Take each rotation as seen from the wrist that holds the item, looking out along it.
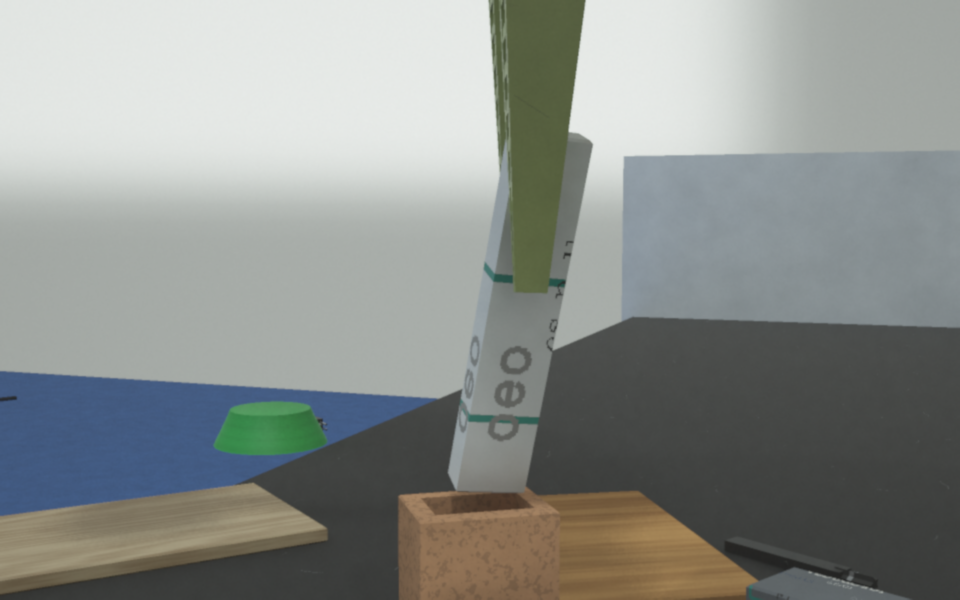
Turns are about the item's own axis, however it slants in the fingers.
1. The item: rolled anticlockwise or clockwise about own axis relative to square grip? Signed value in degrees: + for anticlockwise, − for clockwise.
15
